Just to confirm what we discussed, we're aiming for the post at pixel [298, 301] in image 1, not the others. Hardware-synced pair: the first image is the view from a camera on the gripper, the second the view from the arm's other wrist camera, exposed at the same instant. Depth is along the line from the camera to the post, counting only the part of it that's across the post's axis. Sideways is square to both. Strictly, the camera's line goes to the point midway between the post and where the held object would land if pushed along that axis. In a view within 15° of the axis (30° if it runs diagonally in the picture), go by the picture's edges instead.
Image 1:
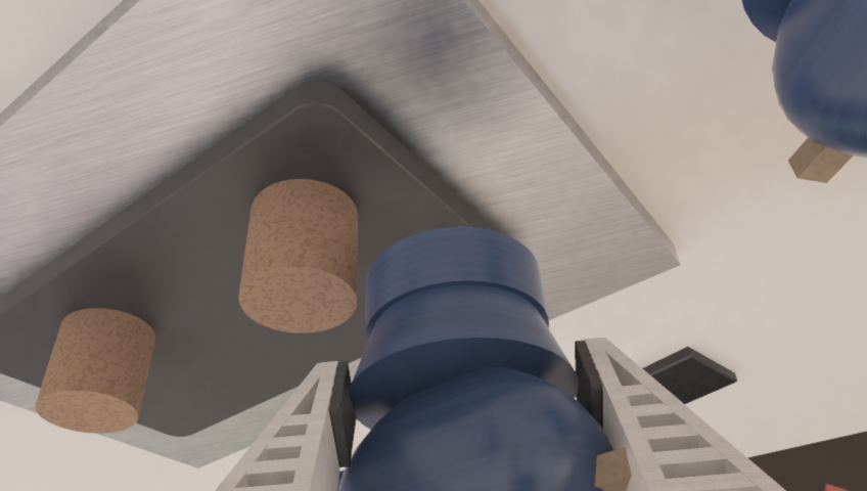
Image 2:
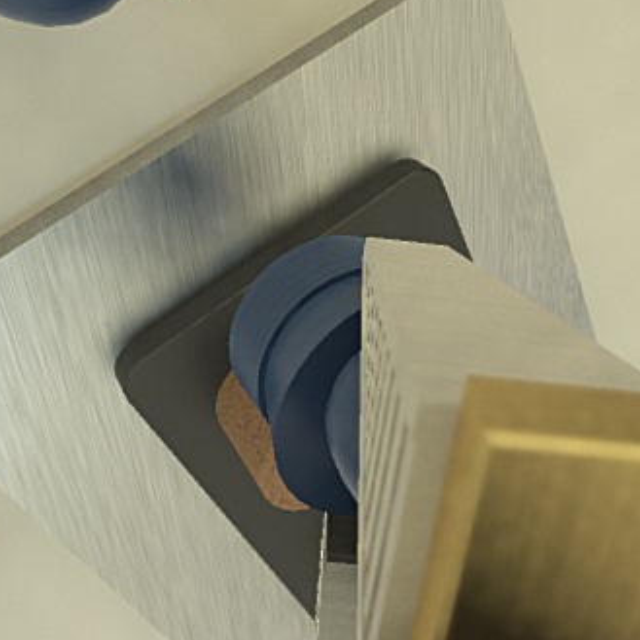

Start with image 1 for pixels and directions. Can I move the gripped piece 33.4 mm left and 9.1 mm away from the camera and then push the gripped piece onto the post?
Yes. It's already straight, so go ahead.
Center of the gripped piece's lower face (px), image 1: (452,282)
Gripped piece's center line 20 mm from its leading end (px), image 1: (460,364)
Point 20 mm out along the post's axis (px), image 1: (292,383)
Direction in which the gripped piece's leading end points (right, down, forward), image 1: [-0.05, -0.78, 0.62]
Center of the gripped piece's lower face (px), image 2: (320,324)
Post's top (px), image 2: (316,460)
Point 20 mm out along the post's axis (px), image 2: (363,524)
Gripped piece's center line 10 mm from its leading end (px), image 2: (345,351)
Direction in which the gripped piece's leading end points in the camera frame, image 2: [-0.48, -0.41, 0.78]
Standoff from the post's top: 1.7 mm
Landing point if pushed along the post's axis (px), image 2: (316,319)
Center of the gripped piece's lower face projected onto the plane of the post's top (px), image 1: (452,275)
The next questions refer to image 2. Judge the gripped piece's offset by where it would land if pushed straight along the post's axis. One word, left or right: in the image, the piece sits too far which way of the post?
right
